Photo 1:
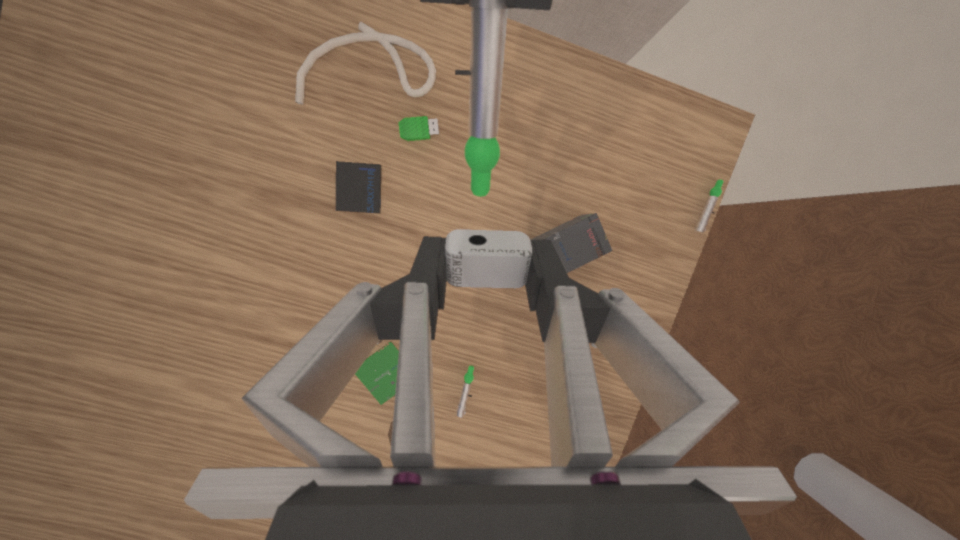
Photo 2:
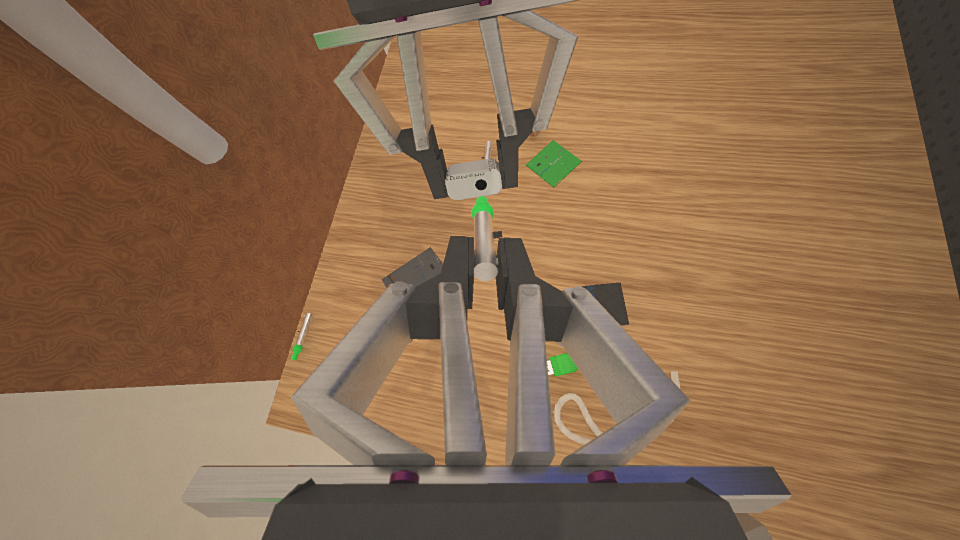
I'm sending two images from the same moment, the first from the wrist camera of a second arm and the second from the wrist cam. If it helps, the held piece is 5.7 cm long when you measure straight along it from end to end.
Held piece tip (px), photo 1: (480, 193)
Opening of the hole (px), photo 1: (477, 240)
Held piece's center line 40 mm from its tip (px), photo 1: (487, 41)
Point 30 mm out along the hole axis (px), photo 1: (481, 157)
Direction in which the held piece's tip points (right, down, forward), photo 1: [-0.05, 0.76, 0.65]
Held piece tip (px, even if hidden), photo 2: (481, 200)
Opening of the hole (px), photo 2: (481, 184)
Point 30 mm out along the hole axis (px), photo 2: (482, 211)
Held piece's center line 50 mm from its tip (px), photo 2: (485, 260)
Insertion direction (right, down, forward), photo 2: [-0.02, -0.63, 0.77]
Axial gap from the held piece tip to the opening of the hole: 18.3 mm
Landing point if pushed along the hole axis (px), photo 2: (481, 184)
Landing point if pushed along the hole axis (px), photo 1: (477, 240)
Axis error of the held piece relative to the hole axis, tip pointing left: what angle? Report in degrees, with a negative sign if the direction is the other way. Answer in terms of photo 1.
0
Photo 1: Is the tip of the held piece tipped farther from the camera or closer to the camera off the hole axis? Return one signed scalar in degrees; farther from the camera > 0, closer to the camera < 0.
0
